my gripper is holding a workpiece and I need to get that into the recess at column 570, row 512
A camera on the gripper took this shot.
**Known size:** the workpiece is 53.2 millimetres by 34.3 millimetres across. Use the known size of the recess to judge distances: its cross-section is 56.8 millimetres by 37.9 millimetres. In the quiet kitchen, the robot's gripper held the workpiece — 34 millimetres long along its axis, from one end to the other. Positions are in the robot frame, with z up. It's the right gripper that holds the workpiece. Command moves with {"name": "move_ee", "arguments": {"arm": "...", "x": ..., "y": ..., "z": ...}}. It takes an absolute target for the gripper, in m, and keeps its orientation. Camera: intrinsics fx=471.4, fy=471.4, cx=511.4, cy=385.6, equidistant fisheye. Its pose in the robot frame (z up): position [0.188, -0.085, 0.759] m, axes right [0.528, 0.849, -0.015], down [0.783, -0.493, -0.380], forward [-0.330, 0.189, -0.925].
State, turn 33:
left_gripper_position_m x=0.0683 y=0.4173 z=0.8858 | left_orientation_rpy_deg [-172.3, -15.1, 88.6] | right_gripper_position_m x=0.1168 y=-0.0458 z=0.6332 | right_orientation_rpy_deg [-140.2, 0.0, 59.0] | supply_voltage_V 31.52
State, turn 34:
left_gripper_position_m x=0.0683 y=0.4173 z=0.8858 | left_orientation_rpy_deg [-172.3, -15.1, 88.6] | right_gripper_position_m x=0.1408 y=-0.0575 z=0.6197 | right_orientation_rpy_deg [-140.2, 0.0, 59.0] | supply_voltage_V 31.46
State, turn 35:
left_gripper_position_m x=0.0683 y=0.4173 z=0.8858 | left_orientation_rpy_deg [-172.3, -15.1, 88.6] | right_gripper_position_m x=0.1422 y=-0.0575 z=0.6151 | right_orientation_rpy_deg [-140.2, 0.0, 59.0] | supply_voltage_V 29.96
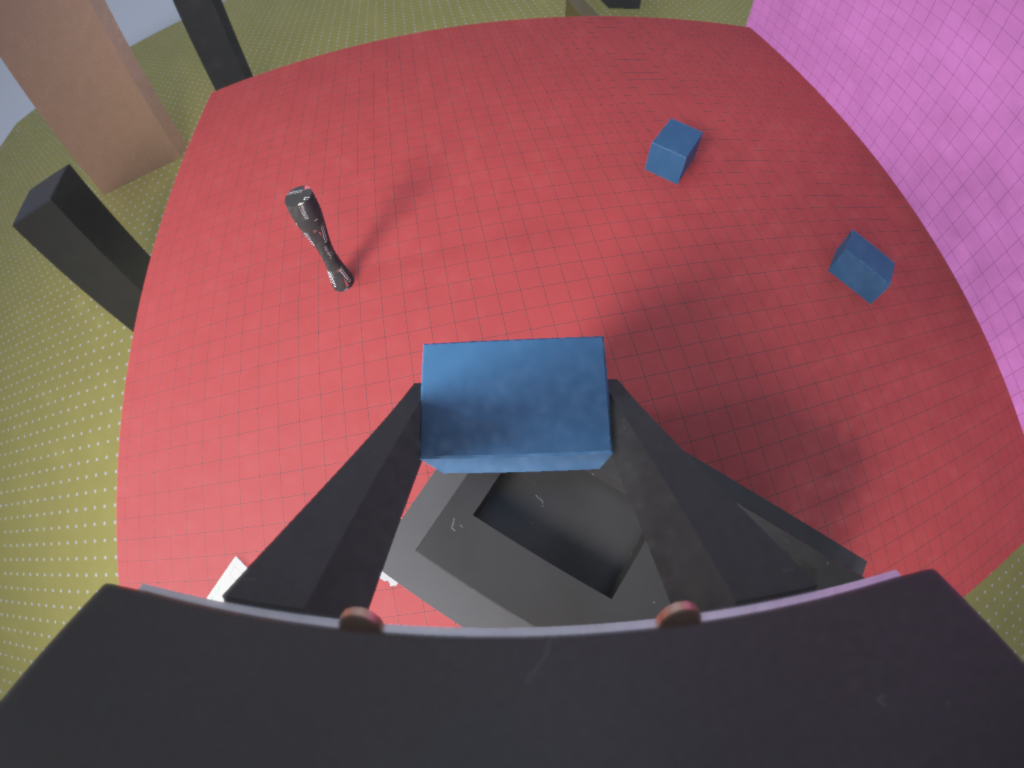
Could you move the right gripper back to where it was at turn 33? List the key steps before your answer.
Now at x=0.1422 y=-0.0575 z=0.6151
Move by x=-0.0254 y=0.0117 z=0.0181
x: 0.1422 - 0.0254 = 0.1168
y: -0.0575 + 0.0117 = -0.0458
z: 0.6151 + 0.0181 = 0.6332
Final answer: {"name": "move_ee", "arguments": {"arm": "right", "x": 0.1168, "y": -0.0458, "z": 0.6332}}
